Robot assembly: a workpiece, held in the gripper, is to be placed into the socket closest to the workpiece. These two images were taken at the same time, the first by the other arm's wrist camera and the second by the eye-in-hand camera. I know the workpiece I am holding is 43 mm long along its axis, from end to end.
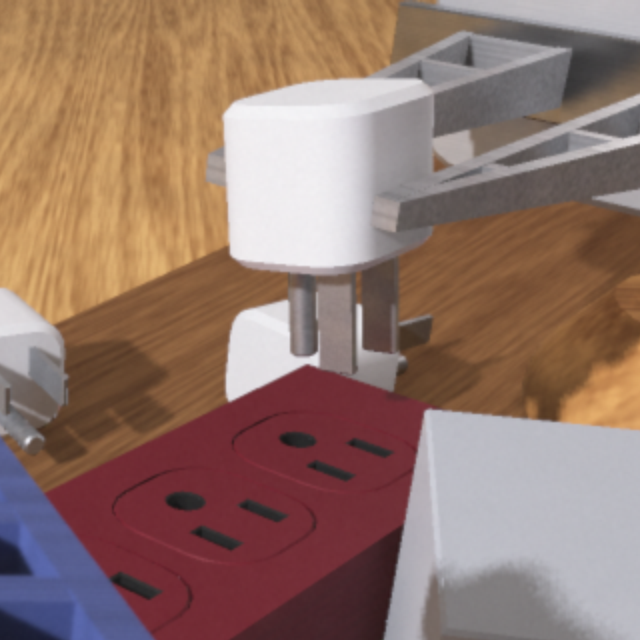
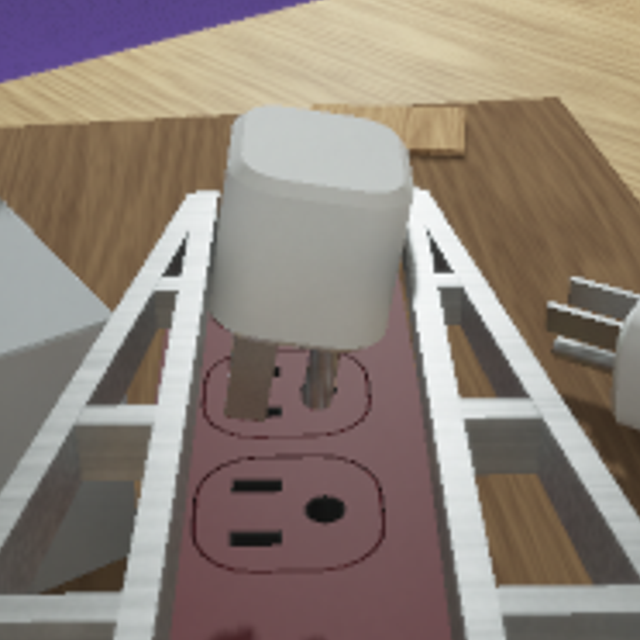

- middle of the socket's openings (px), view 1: (325, 449)
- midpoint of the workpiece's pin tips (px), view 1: (333, 358)
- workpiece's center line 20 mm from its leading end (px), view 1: (331, 239)
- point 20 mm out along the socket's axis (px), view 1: (340, 343)
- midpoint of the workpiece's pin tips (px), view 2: (278, 398)
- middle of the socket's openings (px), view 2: (288, 510)
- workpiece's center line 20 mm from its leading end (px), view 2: (298, 287)
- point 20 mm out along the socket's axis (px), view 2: (285, 405)
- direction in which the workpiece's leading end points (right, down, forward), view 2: [-0.16, 0.90, 0.40]
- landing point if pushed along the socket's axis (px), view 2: (281, 495)
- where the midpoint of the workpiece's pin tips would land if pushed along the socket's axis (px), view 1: (319, 458)

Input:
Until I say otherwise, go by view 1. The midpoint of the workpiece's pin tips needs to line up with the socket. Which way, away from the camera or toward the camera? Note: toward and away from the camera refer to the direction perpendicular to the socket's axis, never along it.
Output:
away

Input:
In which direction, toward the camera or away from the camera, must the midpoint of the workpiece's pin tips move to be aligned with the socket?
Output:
away

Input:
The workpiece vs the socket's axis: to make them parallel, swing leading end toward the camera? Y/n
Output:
no

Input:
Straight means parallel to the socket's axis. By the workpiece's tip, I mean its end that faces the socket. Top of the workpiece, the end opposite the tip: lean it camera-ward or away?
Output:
Camera-ward

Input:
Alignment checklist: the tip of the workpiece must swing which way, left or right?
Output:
left

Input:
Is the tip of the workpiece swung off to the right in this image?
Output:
Yes.

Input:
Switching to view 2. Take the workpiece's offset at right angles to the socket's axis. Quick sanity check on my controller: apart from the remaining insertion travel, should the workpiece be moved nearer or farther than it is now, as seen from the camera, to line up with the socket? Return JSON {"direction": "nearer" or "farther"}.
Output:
{"direction": "nearer"}
